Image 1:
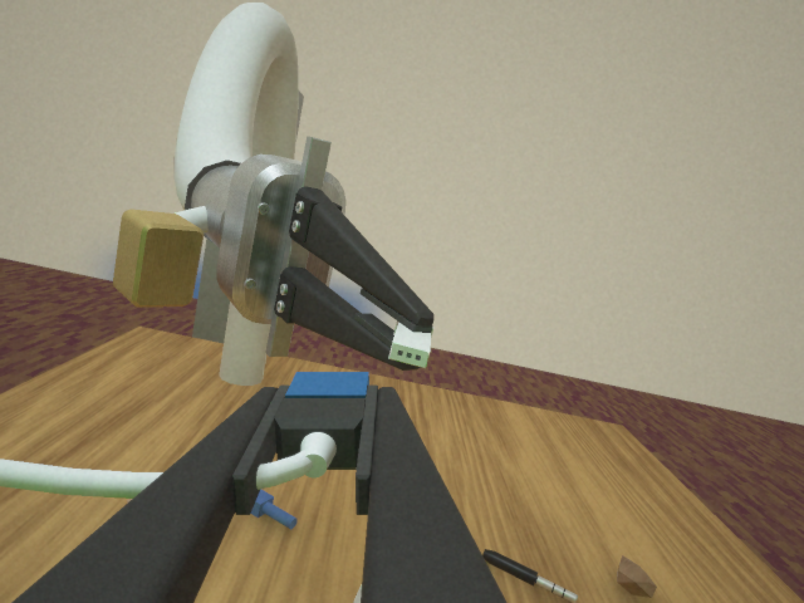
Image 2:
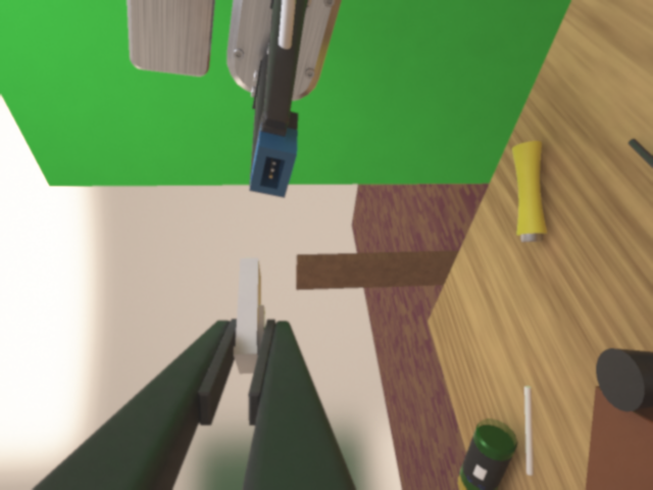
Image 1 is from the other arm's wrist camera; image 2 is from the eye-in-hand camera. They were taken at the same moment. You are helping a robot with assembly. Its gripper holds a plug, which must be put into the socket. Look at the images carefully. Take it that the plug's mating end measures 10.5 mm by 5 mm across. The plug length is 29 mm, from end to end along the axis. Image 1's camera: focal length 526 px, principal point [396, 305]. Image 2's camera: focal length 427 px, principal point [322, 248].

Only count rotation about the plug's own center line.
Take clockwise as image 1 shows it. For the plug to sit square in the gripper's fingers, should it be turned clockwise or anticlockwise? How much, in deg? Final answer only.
0 degrees
